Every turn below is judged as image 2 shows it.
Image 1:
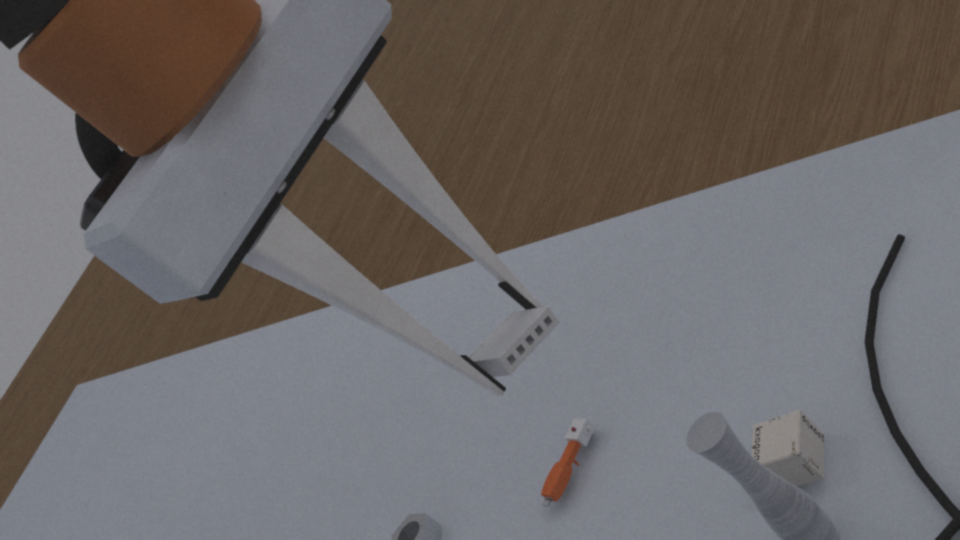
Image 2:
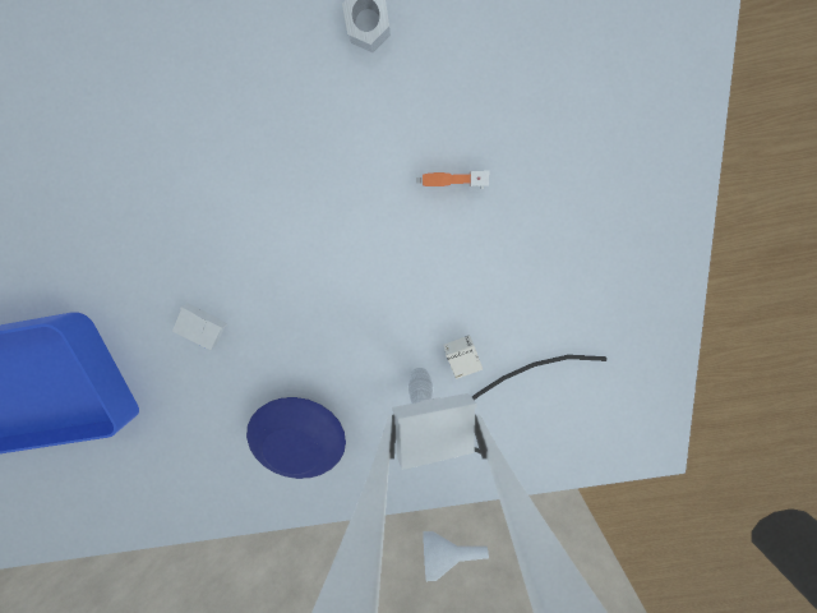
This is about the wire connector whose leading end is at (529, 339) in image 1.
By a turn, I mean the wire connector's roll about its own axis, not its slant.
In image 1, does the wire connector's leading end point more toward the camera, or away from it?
Toward
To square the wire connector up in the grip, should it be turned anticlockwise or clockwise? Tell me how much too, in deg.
Clockwise, 16°
